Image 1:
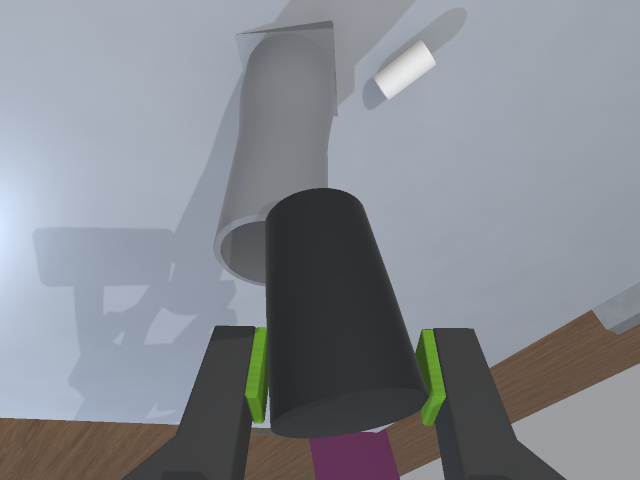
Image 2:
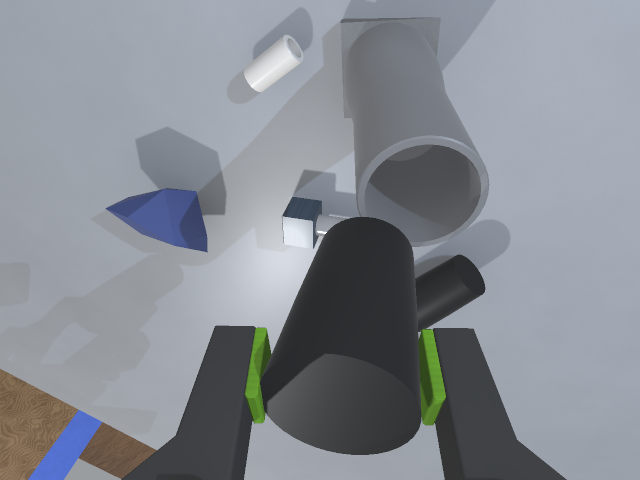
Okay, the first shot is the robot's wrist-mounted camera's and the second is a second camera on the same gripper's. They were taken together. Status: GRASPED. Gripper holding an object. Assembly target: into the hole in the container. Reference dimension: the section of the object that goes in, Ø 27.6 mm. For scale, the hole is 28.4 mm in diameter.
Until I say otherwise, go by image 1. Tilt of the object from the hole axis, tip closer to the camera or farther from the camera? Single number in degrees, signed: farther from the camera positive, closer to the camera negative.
-3
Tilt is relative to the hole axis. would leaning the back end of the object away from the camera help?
no
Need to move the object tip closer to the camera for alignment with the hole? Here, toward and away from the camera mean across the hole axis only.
no
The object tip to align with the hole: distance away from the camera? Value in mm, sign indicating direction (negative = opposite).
18.1
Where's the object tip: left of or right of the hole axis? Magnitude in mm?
right, 11.1 mm
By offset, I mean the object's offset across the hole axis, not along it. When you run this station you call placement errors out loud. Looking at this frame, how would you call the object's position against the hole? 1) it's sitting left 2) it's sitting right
2
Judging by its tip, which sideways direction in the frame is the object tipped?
Left
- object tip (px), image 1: [315, 224]
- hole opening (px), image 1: [271, 255]
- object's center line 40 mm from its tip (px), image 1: [345, 384]
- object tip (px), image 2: [365, 257]
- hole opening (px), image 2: [421, 197]
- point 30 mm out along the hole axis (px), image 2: [444, 283]
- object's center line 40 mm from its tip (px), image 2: [342, 382]
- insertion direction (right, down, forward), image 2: [0.03, -0.63, 0.78]
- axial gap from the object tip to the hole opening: 3.6 mm
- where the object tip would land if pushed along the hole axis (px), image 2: [365, 248]
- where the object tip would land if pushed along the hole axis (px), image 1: [315, 213]
